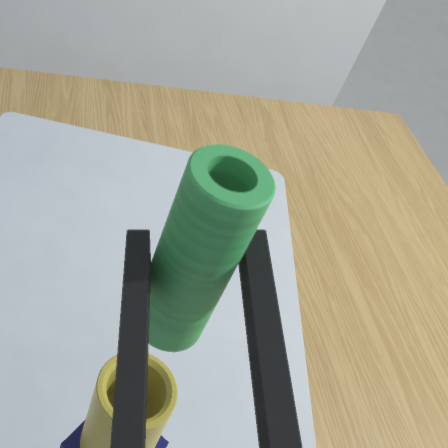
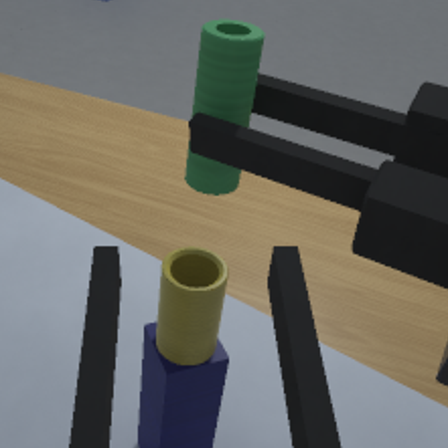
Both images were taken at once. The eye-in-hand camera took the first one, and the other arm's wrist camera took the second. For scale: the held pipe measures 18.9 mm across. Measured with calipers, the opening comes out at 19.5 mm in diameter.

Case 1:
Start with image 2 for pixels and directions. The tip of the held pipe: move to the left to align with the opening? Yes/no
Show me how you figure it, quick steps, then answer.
Tip at (211, 180), opening at (195, 267)
Gap along the axis ≈ 42.2 mm
Pushed straight in, it lands at (200, 269)
Its miss has a component of 5.3 px to the right
Scale that way ≈ 2.57 px/mm
Offset = 5.3 / 2.57 = 2.1 mm
Answer: Yes
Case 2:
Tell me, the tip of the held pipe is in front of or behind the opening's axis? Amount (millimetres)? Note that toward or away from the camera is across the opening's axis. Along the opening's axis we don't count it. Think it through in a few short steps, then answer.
Image 2: tip at (211, 180), opening at (195, 267)
Image 1: tip at (167, 319), opening at (137, 387)
Let g be the gap along the axis, d the offset away from image 2's camera, and s the offset to the right in image 2
s ≈ 2.1 mm
In image 2 it looks 31.0 mm out along the axis: 0.74 g + 0.67 d = 31.0
In image 1 it looks 0.9 mm across the axis (right is positive): 0.75 d + 0.66 s = 0.9
Solving: g = 42.5 mm, d = -0.6 mm
Answer: 0.6 mm in front
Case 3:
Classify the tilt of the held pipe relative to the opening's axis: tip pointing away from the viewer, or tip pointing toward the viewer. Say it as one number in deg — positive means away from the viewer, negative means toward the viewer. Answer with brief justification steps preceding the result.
Tip at (211, 180)
50 mm back along its center line: (231, 41)
If it were straight, that would be at (229, 42)
The difference has a component of 1.3 px away from the viewer
At about 1.2 px/mm, that's 1.3 / 1.2 = 1.1 mm
Its tail end leans asin(1.1 / 50) = 1° that way, so its tip points toward the viewer
Answer: -1
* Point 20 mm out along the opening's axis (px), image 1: (150, 355)
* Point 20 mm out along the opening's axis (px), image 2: (199, 227)
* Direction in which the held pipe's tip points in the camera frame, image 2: [-0.08, 0.82, 0.57]
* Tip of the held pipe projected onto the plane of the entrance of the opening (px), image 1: (138, 394)
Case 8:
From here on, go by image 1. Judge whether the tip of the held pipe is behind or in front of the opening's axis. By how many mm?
1.9 mm in front
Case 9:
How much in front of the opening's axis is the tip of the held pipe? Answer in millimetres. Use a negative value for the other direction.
1.9
